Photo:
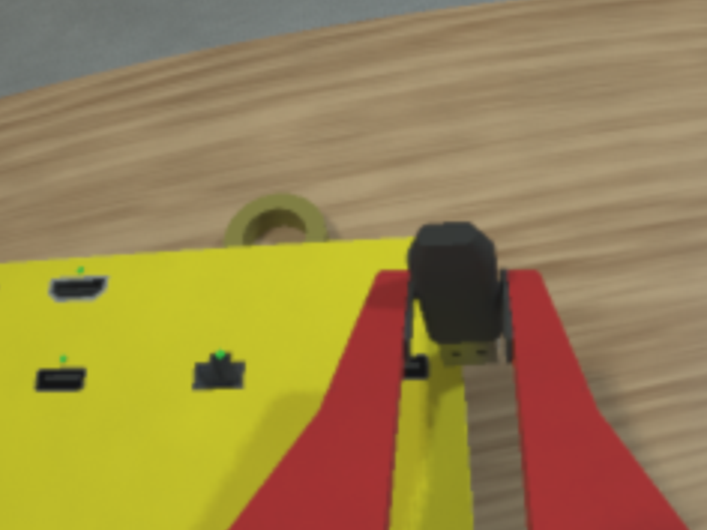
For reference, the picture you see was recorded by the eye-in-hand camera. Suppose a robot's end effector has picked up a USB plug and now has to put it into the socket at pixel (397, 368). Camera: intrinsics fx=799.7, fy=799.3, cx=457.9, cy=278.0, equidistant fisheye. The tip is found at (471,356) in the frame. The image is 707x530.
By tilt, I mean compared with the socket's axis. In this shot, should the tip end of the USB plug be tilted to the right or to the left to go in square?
It should be tilted to the left.
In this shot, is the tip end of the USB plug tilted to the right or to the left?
It's tilted to the right.
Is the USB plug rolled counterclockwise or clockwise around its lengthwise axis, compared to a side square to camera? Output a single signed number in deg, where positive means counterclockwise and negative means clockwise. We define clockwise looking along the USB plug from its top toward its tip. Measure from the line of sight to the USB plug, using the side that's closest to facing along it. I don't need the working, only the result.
-10
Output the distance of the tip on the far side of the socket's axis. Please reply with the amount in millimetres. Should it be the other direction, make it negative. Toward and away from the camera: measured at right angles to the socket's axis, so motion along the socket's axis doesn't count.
1
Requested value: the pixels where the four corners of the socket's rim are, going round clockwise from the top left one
(368,359), (425,356), (426,376), (368,379)
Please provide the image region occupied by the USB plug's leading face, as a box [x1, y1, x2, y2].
[443, 345, 500, 367]
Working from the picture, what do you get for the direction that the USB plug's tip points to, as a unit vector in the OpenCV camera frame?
[0.11, 0.56, 0.82]
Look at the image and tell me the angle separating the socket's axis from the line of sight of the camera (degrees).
25°
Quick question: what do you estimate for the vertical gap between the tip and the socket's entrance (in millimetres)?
1 mm
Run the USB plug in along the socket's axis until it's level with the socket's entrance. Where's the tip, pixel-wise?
(471,358)
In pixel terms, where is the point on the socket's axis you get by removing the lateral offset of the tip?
(397,366)
